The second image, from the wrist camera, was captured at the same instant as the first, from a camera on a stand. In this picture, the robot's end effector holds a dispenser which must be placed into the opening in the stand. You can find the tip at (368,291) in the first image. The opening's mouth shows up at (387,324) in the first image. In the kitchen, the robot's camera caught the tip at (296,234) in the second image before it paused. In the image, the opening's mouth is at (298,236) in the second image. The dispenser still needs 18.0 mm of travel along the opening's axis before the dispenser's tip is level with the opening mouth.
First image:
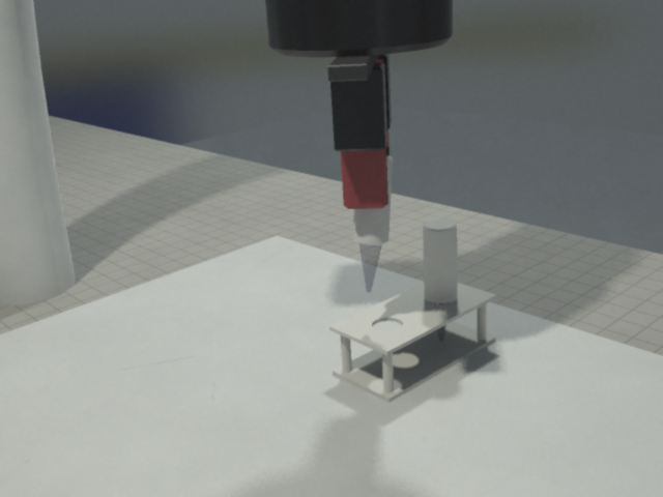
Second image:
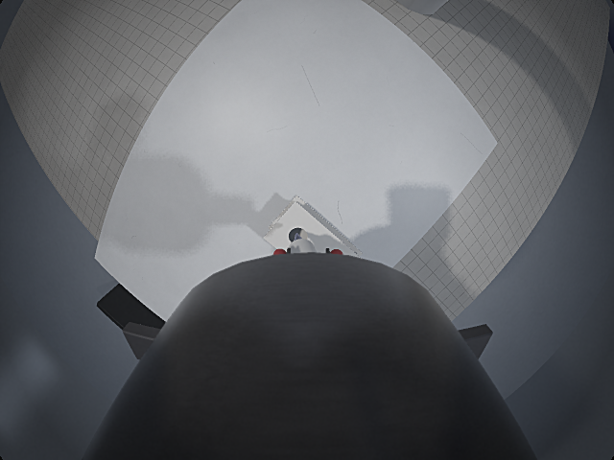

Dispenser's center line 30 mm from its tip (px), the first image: (371,232)
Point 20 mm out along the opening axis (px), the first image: (385,287)
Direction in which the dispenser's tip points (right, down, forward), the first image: [-0.03, 0.98, 0.21]
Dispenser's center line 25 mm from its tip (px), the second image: (301,250)
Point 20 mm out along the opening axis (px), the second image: (297,246)
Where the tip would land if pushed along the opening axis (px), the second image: (297,226)
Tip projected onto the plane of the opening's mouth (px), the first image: (370,324)
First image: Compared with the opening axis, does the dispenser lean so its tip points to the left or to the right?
Left
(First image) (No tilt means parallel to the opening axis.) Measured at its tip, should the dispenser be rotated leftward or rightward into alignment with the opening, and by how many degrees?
Rightward, 5°
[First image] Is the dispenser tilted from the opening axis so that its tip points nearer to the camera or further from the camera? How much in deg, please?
Nearer, 8°
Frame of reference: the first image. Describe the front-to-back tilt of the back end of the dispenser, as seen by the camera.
Leaning away from the camera
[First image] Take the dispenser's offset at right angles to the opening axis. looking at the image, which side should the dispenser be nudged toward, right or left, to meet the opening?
right
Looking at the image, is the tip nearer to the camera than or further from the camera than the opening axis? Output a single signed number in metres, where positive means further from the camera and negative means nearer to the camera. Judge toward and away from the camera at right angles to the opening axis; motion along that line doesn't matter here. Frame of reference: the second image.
-0.0085
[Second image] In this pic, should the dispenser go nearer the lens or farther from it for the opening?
Farther
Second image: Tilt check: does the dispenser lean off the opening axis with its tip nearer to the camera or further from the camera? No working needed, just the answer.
Nearer
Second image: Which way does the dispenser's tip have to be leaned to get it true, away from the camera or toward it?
Away
